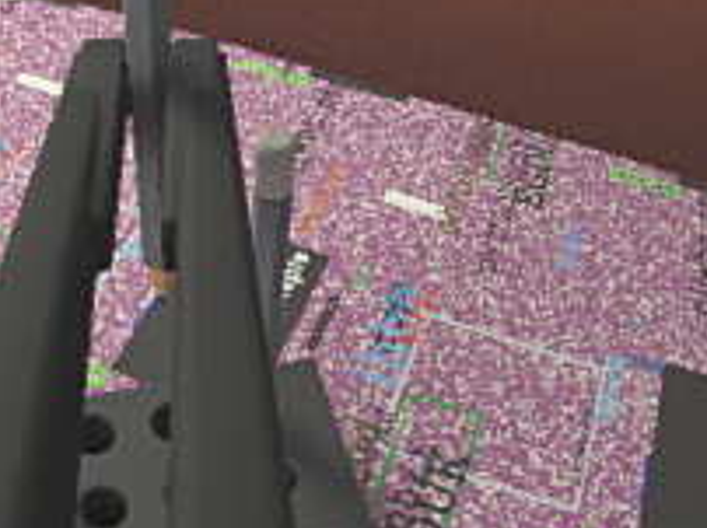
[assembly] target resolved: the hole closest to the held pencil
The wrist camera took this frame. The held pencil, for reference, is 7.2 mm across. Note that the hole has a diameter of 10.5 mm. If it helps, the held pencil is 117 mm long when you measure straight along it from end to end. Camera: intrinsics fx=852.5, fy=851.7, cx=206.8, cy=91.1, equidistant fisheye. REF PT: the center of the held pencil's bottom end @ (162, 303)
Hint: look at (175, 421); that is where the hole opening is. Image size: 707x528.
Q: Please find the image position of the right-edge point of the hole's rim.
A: (197, 420)
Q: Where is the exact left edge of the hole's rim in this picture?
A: (152, 422)
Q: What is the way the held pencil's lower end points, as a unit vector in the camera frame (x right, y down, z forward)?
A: [0.00, 0.79, 0.62]
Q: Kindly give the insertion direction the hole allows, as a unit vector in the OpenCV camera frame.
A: [0.00, 0.79, 0.62]
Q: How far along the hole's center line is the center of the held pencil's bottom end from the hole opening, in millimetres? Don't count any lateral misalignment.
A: 44 mm
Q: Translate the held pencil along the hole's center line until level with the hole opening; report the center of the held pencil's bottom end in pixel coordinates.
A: (170, 417)
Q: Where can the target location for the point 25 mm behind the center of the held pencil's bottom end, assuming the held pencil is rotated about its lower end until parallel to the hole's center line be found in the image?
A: (156, 215)
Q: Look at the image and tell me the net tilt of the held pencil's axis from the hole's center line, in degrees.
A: 0
